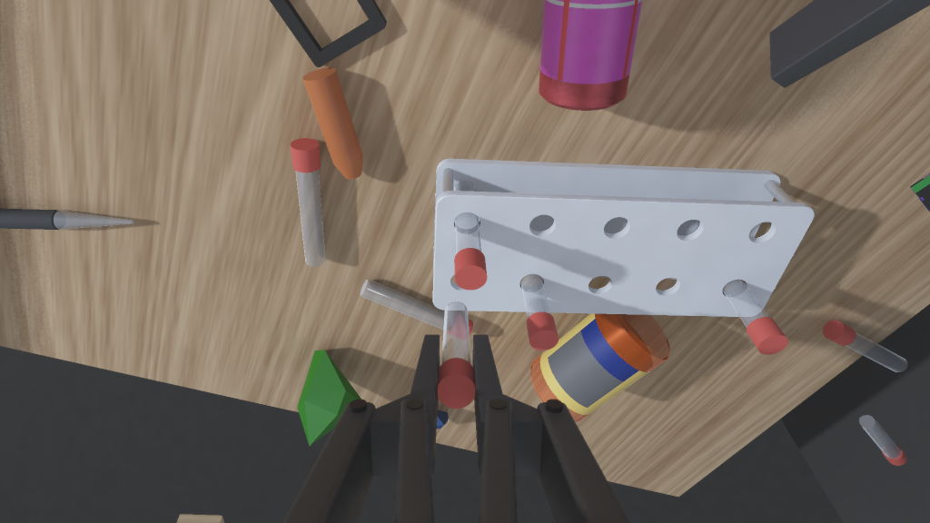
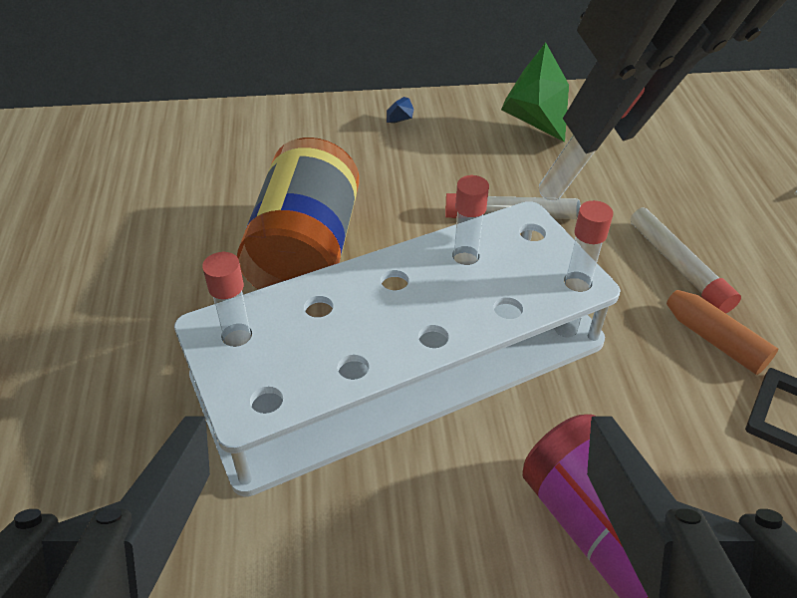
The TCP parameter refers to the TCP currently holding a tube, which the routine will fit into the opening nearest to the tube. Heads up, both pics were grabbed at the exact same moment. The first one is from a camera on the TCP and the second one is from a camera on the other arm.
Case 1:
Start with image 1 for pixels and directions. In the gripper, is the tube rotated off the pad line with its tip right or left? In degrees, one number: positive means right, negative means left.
0
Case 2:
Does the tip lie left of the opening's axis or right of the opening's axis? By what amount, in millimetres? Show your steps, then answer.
Tip at (456, 311), opening at (462, 281)
Gap along the axis ≈ 23.1 mm
Pushed straight in, it lands at (455, 278)
Its miss has a component of 7.2 px left
Scale that way ≈ 2.06 px/mm
Offset = 7.2 / 2.06 = 3.5 mm
=> Left, 3.5 mm
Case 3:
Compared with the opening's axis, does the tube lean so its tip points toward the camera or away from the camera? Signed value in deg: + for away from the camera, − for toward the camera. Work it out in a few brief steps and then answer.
Tip at (456, 311)
50 mm back along its center line: (456, 364)
If it were straight, that would be at (459, 405)
The difference has a component of 32.5 px toward the camera
At about 1.76 px/mm, that's 32.5 / 1.76 = 18.5 mm
Its tail end leans asin(18.5 / 50) = 22° that way, so its tip points away from the camera
=> 22
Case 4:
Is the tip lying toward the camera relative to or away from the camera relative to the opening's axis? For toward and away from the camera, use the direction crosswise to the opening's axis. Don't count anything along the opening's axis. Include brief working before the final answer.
Image 1: tip at (456, 311), opening at (462, 281)
Image 2: tip at (549, 191), opening at (532, 232)
Let g be the gap along the axis, d the offset away from image 1's camera, and s the offset to the right in image 1
s ≈ -3.5 mm
In image 1 it looks 13.5 mm out along the axis: 0.65 g + 0.76 d + 0.01 s = 13.5
In image 2 it looks 3.8 mm across the axis (right is positive): -0.71 d - 0.7 s = 3.8
Solving: g = 23.0 mm, d = -1.9 mm
=> Toward
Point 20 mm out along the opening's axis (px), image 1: (463, 309)
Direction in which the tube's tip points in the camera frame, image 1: [0.00, -0.27, 0.96]
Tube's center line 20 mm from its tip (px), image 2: (569, 164)
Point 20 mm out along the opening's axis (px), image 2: (539, 197)
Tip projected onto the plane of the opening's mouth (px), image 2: (541, 232)
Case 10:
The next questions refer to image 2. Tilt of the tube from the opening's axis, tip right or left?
Left
